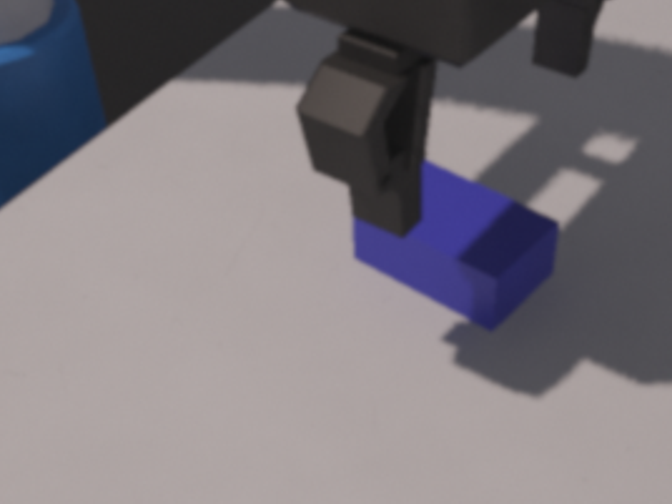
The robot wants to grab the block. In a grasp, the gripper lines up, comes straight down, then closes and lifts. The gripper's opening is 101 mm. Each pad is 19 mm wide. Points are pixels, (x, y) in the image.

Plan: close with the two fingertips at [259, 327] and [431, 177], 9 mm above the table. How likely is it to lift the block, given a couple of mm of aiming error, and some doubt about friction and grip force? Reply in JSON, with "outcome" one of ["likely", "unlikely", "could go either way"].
{"outcome": "could go either way"}
